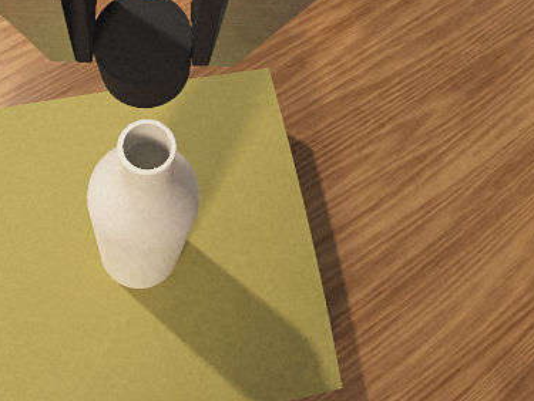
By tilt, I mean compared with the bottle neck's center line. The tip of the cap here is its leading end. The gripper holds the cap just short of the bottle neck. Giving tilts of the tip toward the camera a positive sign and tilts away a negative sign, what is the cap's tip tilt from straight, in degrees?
-8°

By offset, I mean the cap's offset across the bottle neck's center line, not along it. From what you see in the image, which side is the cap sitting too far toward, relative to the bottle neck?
The left

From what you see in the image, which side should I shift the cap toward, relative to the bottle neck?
The right

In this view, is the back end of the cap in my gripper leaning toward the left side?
Yes

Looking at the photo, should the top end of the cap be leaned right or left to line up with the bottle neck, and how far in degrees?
Right, 3°

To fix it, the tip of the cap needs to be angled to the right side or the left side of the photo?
It needs to be angled to the left side.

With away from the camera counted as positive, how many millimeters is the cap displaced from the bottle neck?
7 mm

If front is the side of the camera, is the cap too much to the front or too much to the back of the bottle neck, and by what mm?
Too much to the back, 7 mm.

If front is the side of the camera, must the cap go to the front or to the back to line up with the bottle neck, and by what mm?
To the front, 7 mm.
